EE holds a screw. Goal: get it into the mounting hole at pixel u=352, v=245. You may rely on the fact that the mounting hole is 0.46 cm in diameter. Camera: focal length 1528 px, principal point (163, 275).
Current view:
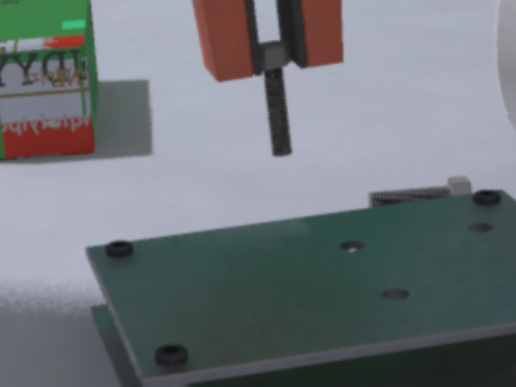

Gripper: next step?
Swing the screw's upper end 4° right and 3° closer to the camera, pivoting on its tip. Shift the screw 12.0 mm right and 22.6 mm closer to the camera. Then push it straight in.
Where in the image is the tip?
(282, 154)
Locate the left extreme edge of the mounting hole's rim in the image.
(339, 246)
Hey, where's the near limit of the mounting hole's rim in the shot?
(352, 250)
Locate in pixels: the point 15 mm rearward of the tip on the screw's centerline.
(273, 75)
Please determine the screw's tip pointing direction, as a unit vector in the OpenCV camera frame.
[0.13, 0.94, 0.32]
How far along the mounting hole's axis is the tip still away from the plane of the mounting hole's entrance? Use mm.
10.1 mm
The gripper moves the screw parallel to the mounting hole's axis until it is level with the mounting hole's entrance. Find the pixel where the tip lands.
(284, 204)
